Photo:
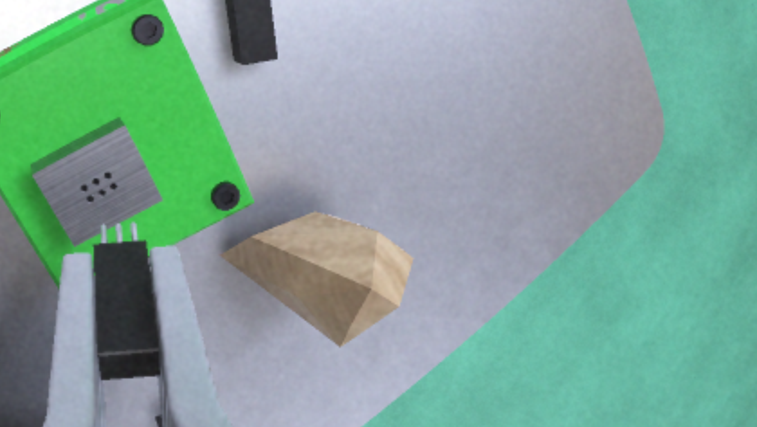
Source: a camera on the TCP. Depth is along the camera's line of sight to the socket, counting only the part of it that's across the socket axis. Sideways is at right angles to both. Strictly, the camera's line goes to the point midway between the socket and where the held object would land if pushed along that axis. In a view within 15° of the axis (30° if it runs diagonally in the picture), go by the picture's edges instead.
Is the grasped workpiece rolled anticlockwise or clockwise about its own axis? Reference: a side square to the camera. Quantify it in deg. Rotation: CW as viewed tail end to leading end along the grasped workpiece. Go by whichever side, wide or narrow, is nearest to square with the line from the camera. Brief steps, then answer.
Across its leading end, its midline runs from (102, 232) to (135, 230)
Square to the camera, that would run from (102, 232) to (135, 230)
So it's rolled about 0°
Answer: 0°
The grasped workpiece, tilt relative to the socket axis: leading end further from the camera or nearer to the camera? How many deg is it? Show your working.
Leading end at (118, 231)
20 mm back along its center line: (125, 316)
If it were straight, that would be at (140, 283)
The difference has a component of 28.0 px further from the camera
At about 5.85 px/mm, that's 28.0 / 5.85 = 4.8 mm
Its tail end leans asin(4.8 / 20) = 14° that way, so its leading end points nearer to the camera
Answer: 14° nearer
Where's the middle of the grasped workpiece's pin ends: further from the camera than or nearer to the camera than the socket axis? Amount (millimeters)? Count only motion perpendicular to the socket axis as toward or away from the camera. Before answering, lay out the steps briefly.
Leading end at (118, 231), socket at (99, 187)
Gap along the axis ≈ 16.5 mm
Pushed straight in, it lands at (105, 199)
Its miss has a component of 13.1 px further from the camera
Scale that way ≈ 4.85 px/mm
Offset = 13.1 / 4.85 = 2.7 mm
Answer: 2.7 mm further
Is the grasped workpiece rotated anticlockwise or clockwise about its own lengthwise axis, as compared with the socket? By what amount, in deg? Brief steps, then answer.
Across its leading end, its midline runs from (102, 232) to (135, 230)
Matched to the socket, that would run from (103, 237) to (134, 225)
So it's rolled about 21° clockwise
Answer: 21° clockwise
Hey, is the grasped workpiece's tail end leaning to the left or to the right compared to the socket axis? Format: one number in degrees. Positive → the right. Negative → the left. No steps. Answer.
-12
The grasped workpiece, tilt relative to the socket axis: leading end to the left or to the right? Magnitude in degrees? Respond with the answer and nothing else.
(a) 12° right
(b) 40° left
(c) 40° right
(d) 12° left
a
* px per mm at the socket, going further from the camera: 4.9
